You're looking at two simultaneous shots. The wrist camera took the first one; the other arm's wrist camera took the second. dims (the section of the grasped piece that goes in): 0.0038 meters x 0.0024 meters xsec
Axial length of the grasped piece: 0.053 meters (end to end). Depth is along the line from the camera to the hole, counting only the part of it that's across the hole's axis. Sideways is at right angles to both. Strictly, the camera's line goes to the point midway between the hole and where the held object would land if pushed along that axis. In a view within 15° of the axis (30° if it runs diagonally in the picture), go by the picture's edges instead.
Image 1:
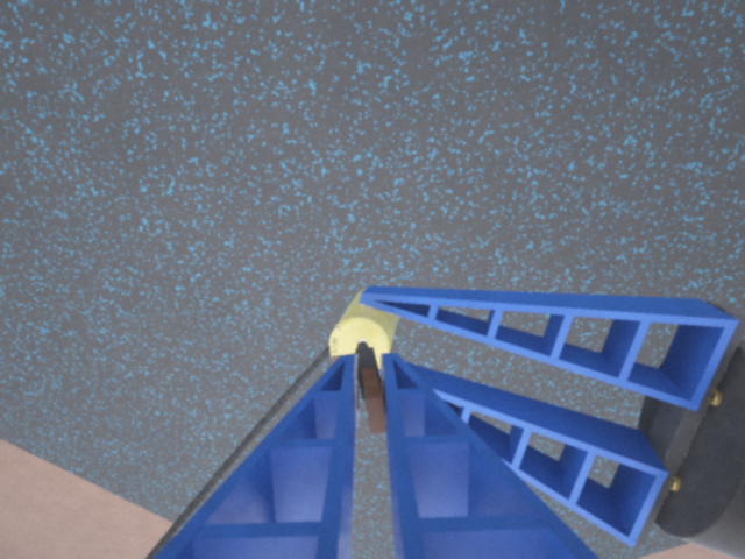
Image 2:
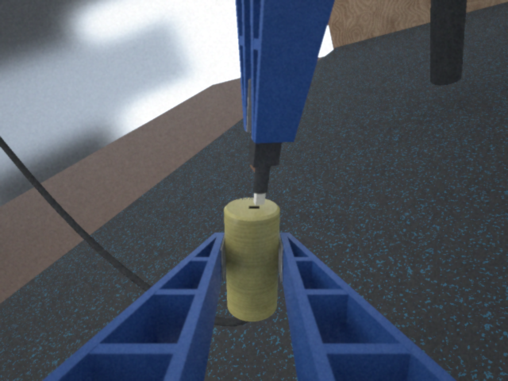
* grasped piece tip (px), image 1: x=362, y=343
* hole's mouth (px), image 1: x=361, y=346
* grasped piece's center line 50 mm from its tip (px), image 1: x=375, y=410
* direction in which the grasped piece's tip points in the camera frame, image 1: [-0.09, -0.20, 0.98]
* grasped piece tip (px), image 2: x=258, y=203
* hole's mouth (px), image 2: x=254, y=207
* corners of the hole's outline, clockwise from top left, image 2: x=248, y=205, x=259, y=205, x=259, y=208, x=248, y=208
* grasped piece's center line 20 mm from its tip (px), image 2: x=263, y=157
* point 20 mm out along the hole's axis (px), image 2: x=254, y=158
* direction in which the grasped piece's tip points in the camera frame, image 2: [-0.08, 0.85, 0.53]
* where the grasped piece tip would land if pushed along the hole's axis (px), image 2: x=258, y=207
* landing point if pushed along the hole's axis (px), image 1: x=363, y=341

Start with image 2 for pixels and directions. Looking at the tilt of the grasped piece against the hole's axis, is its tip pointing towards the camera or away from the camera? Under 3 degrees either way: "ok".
away

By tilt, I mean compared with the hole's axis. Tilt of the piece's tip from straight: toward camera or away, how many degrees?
Away, 12°

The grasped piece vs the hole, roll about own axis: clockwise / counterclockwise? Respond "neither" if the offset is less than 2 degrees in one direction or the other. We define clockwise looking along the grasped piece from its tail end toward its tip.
counterclockwise

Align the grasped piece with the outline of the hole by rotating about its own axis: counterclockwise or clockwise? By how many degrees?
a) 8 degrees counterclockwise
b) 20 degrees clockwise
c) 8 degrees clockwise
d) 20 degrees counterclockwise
b

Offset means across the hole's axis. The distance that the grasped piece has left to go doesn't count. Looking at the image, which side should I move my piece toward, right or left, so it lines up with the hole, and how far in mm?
Left, 1.9 mm

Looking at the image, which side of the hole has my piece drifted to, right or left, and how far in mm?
Right, 1.9 mm

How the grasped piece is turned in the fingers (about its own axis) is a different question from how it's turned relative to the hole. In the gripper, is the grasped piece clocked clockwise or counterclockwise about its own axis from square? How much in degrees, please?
counterclockwise, 5 degrees

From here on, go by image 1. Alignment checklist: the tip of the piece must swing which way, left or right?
right
